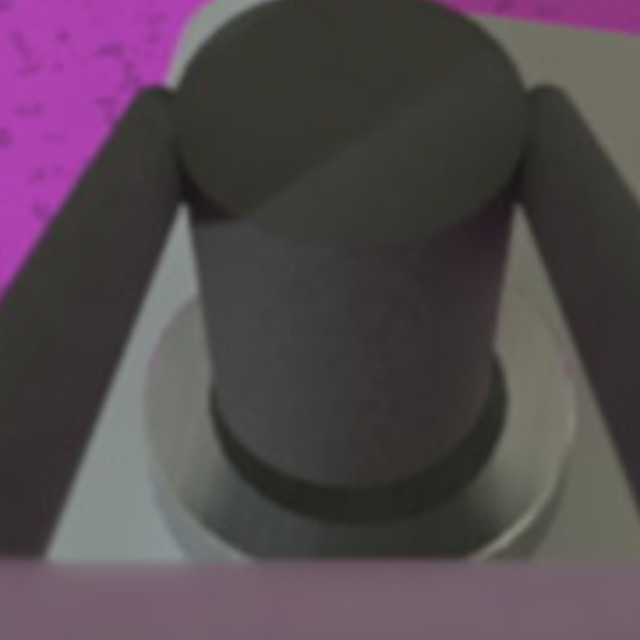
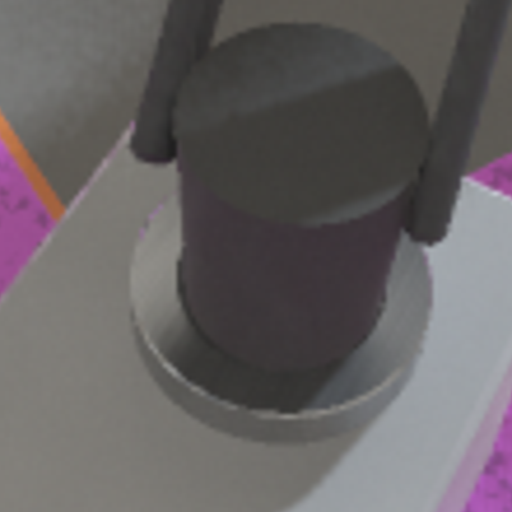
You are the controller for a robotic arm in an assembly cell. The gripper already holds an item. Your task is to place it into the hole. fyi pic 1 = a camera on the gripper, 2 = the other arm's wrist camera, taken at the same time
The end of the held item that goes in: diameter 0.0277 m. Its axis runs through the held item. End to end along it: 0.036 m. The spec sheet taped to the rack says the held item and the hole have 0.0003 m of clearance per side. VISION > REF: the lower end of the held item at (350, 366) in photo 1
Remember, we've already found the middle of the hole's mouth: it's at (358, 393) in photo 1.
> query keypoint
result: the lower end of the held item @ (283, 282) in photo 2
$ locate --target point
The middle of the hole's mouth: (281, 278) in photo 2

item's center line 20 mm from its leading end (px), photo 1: (350, 231)
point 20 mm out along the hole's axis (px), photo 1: (359, 261)
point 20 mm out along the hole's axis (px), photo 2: (290, 193)
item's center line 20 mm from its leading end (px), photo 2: (293, 197)
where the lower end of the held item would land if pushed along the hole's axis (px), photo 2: (282, 290)
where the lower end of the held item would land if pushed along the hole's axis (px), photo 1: (350, 378)
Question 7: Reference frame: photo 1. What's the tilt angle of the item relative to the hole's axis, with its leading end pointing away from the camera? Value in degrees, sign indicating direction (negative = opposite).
0
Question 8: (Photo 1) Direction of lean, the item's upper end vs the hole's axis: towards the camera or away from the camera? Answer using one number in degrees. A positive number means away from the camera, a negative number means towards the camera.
0
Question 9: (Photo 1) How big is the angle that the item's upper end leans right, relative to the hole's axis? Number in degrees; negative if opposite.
0
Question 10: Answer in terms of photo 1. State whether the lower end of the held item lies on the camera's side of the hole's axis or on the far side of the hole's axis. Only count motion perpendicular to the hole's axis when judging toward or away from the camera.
far side
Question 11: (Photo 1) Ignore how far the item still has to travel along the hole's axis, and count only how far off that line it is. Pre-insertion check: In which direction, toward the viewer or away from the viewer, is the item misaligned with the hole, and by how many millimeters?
Away from the viewer, 2 mm
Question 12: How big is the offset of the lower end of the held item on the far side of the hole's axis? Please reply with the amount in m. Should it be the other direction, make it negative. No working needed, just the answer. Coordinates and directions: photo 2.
-0.002
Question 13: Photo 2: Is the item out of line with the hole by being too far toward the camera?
Yes
